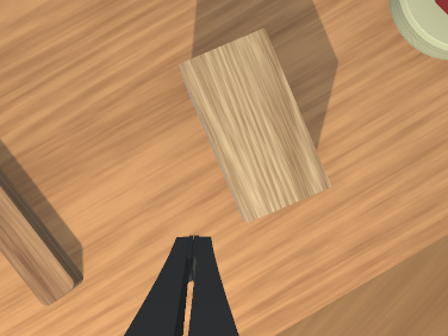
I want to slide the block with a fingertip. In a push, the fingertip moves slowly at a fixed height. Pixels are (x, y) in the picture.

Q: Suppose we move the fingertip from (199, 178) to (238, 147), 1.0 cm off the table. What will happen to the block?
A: It slides along with almost no turn.
